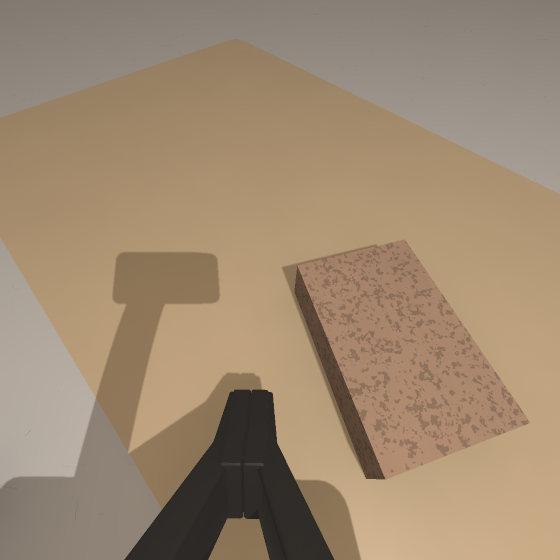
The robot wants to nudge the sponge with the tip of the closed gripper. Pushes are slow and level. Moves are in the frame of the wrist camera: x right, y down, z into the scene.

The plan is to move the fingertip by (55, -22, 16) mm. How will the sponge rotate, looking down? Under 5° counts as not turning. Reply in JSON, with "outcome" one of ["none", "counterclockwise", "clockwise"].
{"outcome": "none"}
